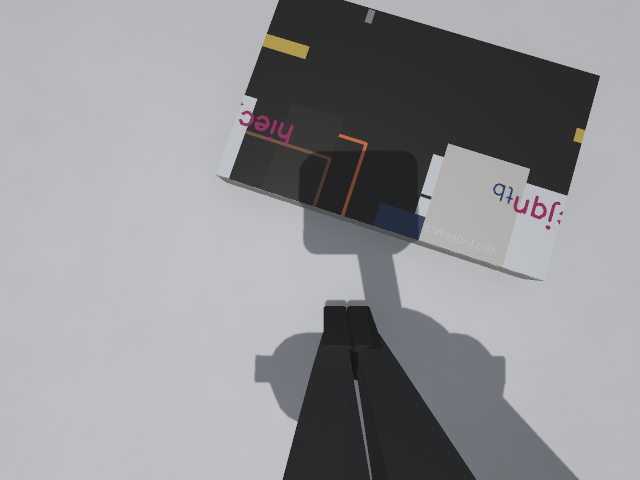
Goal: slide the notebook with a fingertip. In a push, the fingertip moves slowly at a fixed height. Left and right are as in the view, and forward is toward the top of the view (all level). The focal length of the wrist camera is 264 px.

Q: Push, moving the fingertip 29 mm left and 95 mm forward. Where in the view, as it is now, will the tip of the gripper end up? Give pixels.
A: [282, 113]

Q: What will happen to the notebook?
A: It slides, and turns clockwise by about 30° (seen from above).
